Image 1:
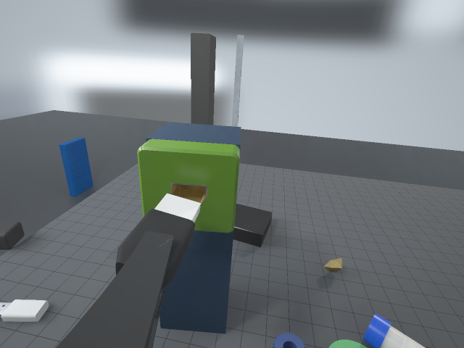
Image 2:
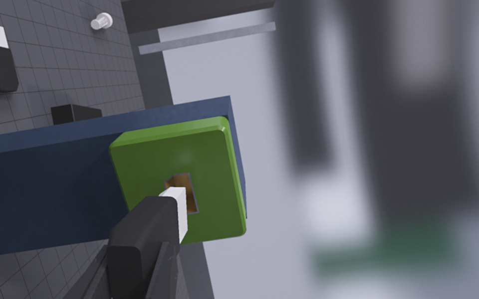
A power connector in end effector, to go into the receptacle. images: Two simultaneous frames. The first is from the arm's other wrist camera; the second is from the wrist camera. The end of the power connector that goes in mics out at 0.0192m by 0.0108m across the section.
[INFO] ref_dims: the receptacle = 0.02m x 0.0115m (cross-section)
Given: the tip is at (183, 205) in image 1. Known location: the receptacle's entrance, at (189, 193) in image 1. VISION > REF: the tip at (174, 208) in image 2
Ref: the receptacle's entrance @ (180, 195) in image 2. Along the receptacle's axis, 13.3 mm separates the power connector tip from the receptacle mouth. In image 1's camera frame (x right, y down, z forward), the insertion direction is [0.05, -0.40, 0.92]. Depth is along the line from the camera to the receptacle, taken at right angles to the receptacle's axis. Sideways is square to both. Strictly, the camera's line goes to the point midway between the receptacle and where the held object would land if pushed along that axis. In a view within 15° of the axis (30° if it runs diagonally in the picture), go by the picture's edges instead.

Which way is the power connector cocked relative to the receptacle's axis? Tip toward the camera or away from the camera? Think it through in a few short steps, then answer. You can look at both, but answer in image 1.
If it were straight, the power connector would be seen about 33° from end-on
It's seen about 41° from end-on
Its rear end leans 41 - 33 = 8° away from the camera, so its tip points toward the camera
=> Toward
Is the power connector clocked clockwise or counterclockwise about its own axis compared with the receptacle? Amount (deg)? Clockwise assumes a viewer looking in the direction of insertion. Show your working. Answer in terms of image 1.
Across its tip, its midline runs from (166, 201) to (199, 210)
Matched to the receptacle, that would run from (166, 203) to (200, 208)
So it's rolled about 9° clockwise
=> 9 degrees clockwise
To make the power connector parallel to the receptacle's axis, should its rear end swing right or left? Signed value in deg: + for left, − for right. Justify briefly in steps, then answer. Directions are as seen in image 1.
Tip at (183, 205)
20 mm back along its center line: (167, 229)
If it were straight, that would be at (173, 227)
The difference has a component of 4.8 px left
At about 2.13 px/mm, that's 4.8 / 2.13 = 2.3 mm
Its rear end leans asin(2.3 / 20) = 7° that way, so its tip points right
=> -7
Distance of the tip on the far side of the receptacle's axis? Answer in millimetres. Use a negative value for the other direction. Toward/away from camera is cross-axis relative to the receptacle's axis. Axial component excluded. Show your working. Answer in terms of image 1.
Image 1: tip at (183, 205), receptacle at (189, 193)
Image 2: tip at (174, 208), receptacle at (180, 195)
Let g be the gap along the axis, d the offset away from image 1's camera, and s the offset to the right in image 1
s ≈ -0.5 mm
In image 1 it looks 7.3 mm out along the axis: 0.5 g + 0.86 d = 7.3
In image 2 it looks -0.8 mm across the axis (right is positive): -0.99 d + 0.17 s = -0.8
Solving: g = 13.4 mm, d = 0.7 mm
=> +0.7
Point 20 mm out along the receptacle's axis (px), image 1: (181, 211)
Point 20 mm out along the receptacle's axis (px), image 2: (172, 218)
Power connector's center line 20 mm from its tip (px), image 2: (158, 229)
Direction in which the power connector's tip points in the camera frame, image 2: [0.10, -0.22, 0.97]
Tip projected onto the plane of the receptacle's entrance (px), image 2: (179, 193)
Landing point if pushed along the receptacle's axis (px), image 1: (187, 194)
